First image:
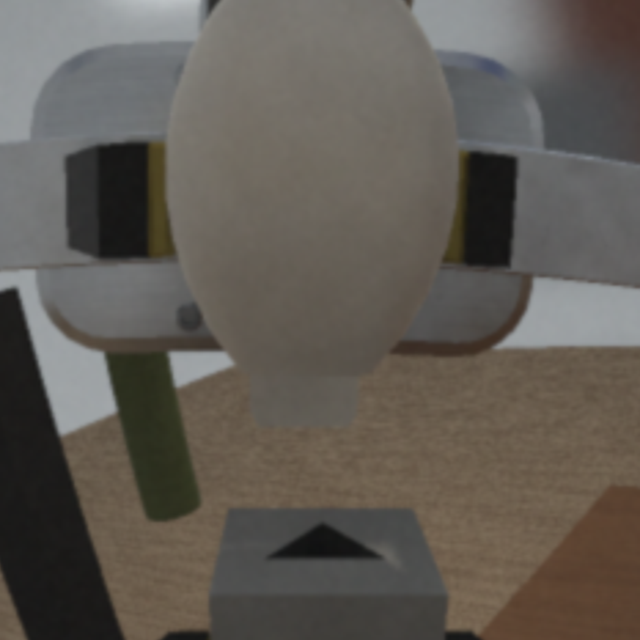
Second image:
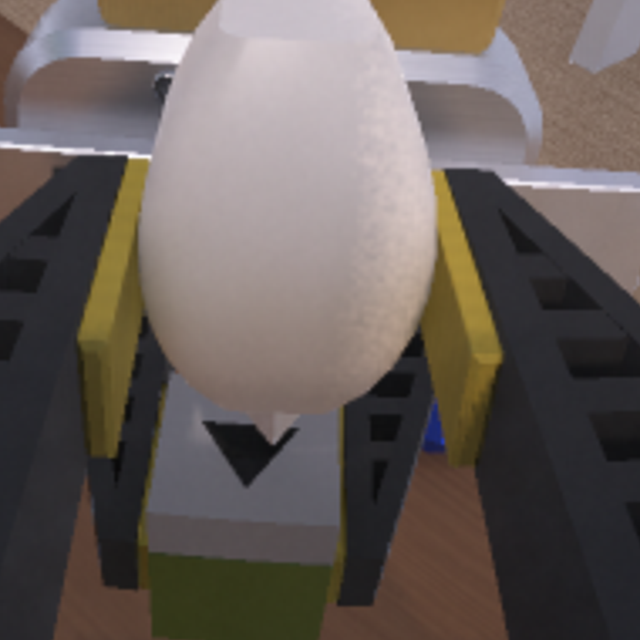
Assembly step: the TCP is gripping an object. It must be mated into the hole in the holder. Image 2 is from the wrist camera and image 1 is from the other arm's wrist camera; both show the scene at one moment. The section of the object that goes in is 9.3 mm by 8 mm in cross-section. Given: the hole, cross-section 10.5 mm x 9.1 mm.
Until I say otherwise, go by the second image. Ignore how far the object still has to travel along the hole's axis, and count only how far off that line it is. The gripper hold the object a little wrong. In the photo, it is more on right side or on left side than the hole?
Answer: Right side
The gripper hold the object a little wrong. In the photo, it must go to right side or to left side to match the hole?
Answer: Left side
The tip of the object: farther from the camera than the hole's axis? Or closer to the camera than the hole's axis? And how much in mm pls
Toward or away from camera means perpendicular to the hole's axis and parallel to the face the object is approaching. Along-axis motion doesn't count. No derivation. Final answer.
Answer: 5.0 mm closer
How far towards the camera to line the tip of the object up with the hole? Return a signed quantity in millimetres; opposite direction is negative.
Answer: -5.0
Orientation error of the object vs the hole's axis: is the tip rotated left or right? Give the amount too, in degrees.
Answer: 1.1 degrees right
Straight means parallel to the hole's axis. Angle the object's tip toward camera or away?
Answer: away
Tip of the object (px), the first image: [302, 419]
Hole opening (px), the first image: [324, 545]
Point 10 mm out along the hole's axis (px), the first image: [326, 435]
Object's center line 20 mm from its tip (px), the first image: [307, 196]
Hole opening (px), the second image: [249, 445]
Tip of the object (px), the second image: [272, 412]
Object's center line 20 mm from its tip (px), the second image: [284, 229]
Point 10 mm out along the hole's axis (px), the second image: [254, 375]
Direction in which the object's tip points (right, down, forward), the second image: [-0.05, 0.91, 0.40]
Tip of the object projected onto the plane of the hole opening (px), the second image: [266, 483]
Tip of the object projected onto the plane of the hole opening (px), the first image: [302, 525]
